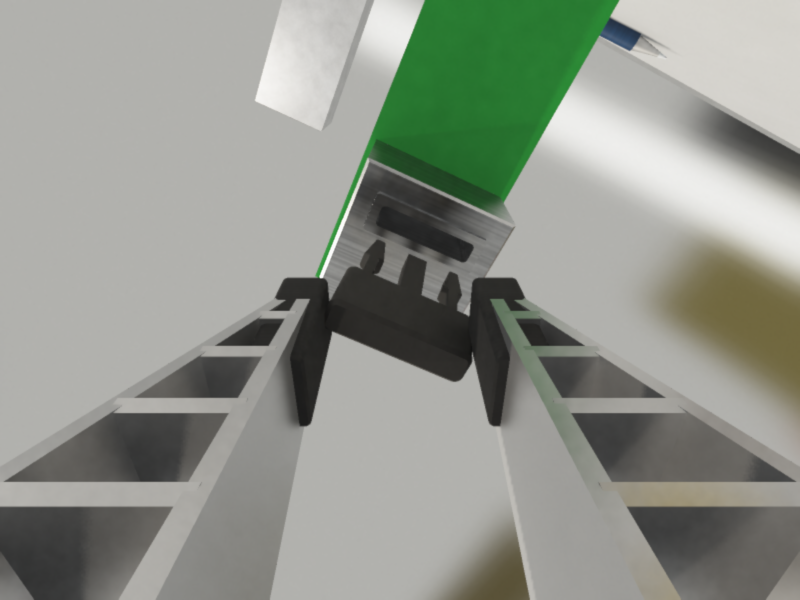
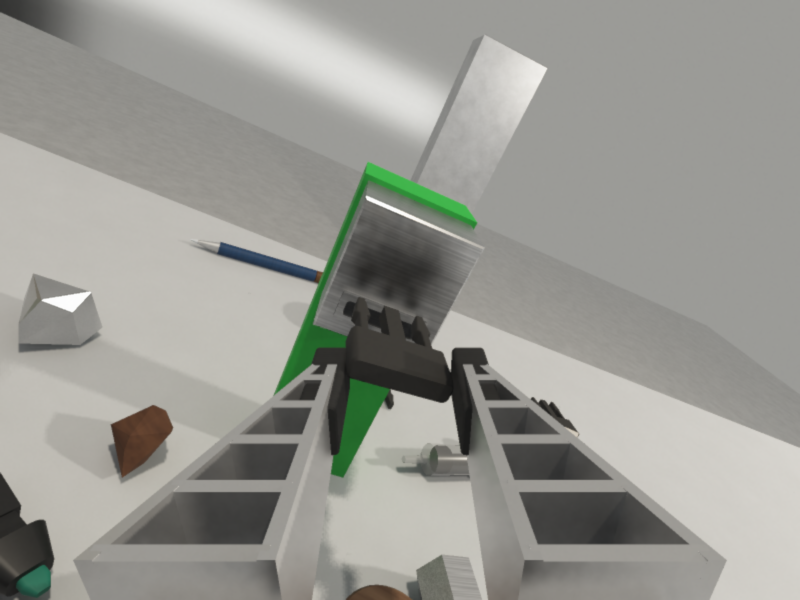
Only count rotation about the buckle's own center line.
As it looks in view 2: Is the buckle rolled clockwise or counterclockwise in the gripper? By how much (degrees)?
Clockwise, 23°
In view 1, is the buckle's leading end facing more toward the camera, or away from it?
Away
